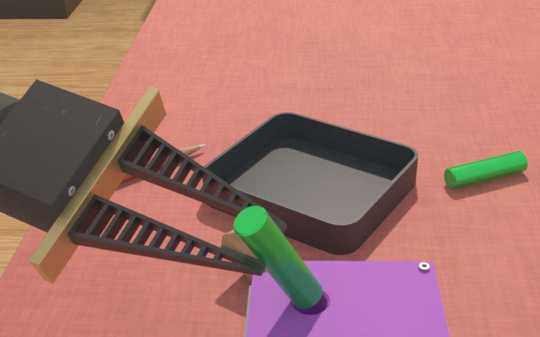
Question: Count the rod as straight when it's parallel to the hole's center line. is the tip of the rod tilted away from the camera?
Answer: yes
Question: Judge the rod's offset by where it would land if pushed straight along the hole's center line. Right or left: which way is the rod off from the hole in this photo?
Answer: It's off to the left.
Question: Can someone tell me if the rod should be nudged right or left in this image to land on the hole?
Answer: It should be nudged right.
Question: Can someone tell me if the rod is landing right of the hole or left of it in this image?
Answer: It's landing left of it.
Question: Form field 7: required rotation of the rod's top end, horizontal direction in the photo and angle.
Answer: Right, 24°
